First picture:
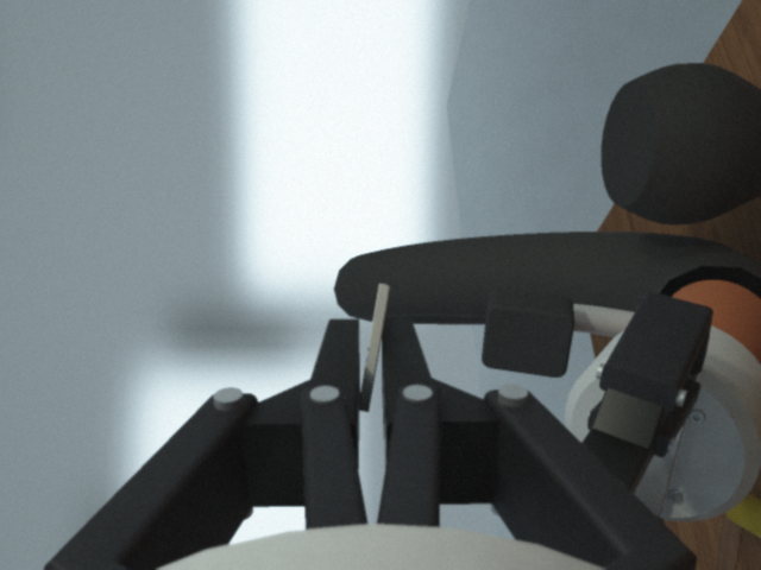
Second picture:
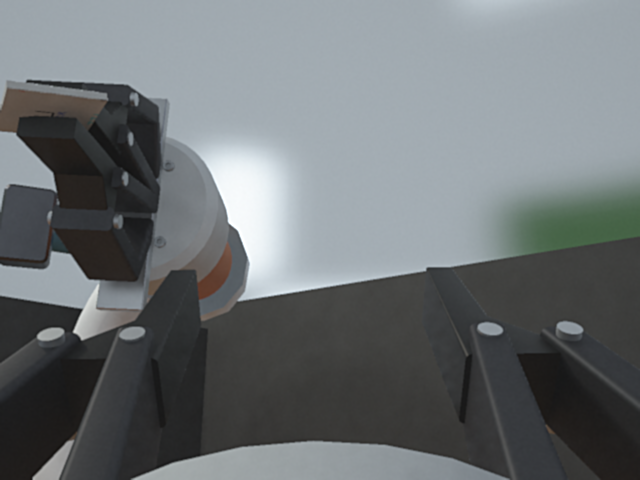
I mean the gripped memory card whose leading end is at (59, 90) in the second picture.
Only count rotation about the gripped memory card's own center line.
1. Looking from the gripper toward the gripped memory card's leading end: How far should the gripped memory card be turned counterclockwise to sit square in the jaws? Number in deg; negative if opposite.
10.3
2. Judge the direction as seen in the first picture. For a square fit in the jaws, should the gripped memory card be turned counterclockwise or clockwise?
Counterclockwise
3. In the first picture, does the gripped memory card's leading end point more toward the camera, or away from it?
Away
